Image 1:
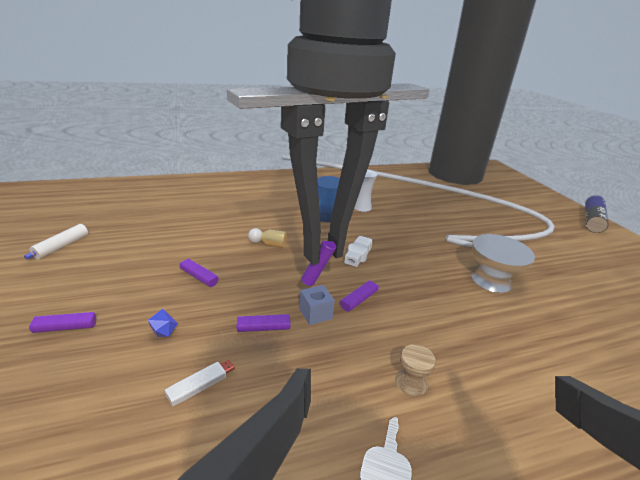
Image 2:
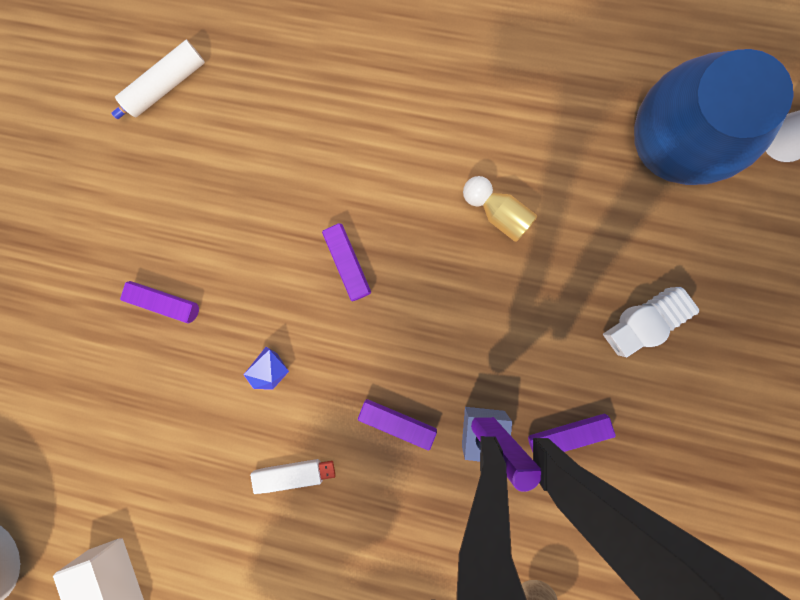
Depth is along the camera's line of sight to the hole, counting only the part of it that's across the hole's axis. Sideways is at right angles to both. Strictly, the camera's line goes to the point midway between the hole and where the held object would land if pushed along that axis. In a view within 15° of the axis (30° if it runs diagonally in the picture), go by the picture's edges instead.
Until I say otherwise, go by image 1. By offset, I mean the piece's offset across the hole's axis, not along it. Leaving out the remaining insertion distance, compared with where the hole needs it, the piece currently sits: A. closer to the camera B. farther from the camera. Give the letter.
B

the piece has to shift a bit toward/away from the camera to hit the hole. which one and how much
toward, 6.4 mm

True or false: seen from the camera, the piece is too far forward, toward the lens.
False

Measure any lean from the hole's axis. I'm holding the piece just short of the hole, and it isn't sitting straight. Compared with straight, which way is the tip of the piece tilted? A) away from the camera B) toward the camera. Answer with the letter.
A

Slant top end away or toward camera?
away

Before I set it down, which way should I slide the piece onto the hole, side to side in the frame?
Right

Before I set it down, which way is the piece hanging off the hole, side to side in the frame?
Left

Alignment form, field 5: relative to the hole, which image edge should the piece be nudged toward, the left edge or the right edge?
Right edge

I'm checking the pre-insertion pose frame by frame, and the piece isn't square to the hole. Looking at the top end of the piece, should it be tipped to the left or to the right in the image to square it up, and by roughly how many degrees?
To the left, about 21.2°

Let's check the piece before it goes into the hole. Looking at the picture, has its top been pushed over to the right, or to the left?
Right

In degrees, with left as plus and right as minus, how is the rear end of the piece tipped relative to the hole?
-21.2°
